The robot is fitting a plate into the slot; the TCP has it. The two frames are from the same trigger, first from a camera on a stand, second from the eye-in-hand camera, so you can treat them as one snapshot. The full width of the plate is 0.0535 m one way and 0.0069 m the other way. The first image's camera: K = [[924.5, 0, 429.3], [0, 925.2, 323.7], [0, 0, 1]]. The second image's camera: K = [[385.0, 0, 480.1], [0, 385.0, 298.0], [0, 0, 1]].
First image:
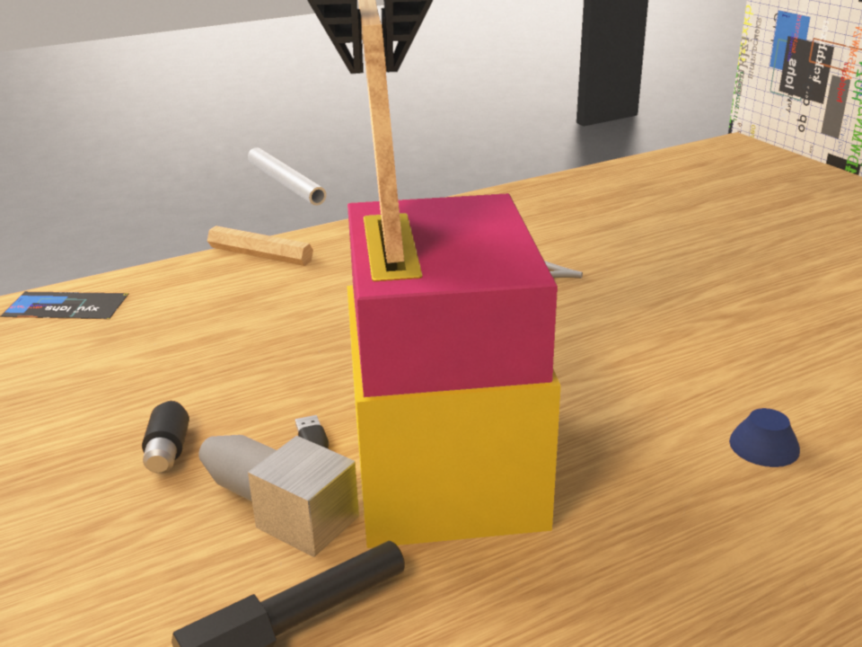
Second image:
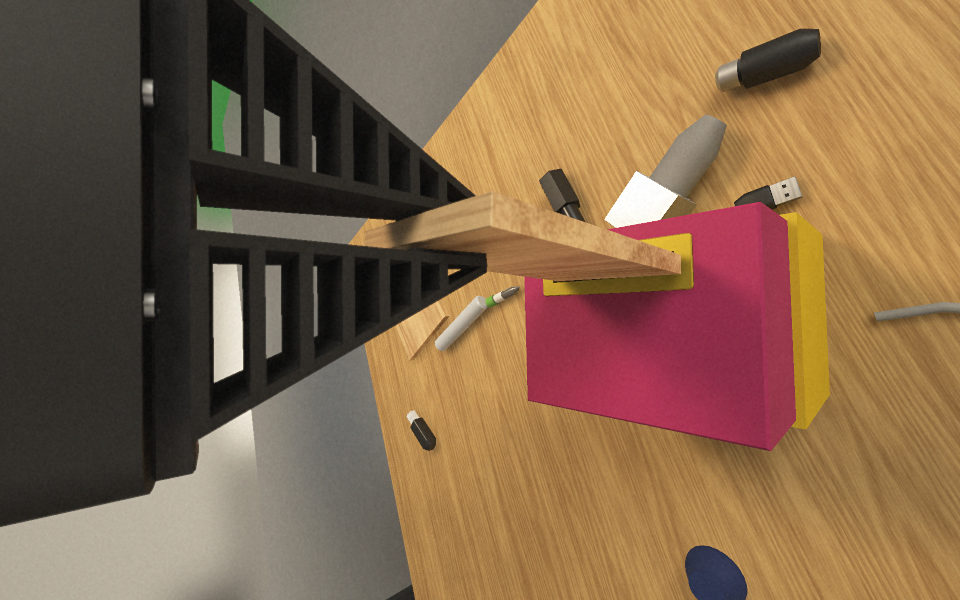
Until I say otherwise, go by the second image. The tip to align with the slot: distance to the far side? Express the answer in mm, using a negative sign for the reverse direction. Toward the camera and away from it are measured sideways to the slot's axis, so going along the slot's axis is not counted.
+3.8
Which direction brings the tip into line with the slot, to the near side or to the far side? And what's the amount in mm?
3.8 mm to the far side
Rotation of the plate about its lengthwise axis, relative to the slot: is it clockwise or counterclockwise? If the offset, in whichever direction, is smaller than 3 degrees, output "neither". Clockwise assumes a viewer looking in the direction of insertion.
neither
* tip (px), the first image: (391, 236)
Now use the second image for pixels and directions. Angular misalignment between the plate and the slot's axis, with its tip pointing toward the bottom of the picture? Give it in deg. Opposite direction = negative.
+3
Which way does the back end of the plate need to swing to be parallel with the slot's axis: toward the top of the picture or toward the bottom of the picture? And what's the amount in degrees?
3 degrees down
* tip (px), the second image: (612, 269)
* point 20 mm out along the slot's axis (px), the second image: (579, 266)
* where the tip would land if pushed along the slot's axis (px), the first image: (391, 239)
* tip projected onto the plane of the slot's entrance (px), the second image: (614, 269)
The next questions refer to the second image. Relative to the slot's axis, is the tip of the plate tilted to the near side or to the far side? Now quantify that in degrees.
1 degree to the near side
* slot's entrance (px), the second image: (605, 269)
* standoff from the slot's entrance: 1.8 mm
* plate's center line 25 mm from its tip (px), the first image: (386, 182)
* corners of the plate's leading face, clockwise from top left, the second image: (558, 266), (681, 254), (681, 274), (558, 281)
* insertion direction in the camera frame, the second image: [0.73, 0.00, 0.68]
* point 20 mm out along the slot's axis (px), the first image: (389, 200)
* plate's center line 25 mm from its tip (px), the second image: (577, 262)
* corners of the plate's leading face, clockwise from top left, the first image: (380, 213), (395, 211), (404, 261), (387, 263)
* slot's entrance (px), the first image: (390, 243)
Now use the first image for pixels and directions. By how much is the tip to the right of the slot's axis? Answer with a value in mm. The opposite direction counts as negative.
+0.5
